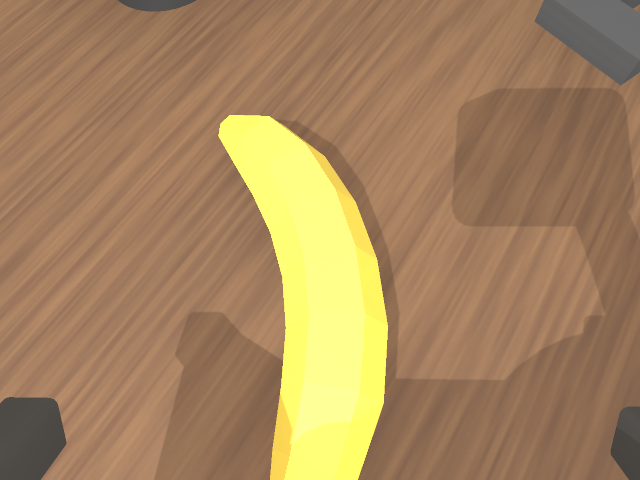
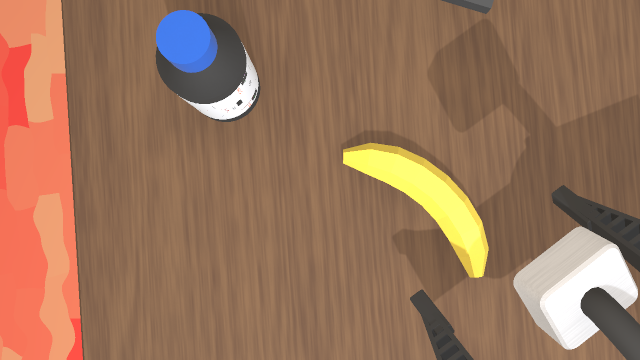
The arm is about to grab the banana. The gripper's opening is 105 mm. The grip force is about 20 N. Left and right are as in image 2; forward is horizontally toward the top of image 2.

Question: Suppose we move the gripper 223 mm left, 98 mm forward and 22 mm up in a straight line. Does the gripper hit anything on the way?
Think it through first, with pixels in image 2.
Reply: Path of the gripper's tip: [488, 245] to [143, 91]
Height above the table: 47 mm to 69 mm
After 217 mm, a finger hits the bottle at [247, 55].
Answer: Yes
